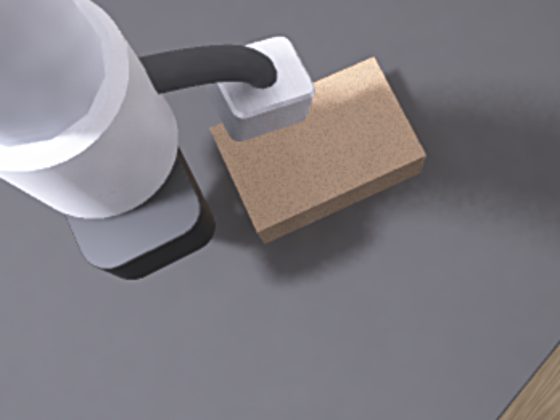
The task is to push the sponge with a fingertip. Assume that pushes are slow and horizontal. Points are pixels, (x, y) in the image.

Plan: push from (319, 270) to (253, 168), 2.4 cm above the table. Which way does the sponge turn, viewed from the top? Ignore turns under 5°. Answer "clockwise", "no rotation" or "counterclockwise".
clockwise
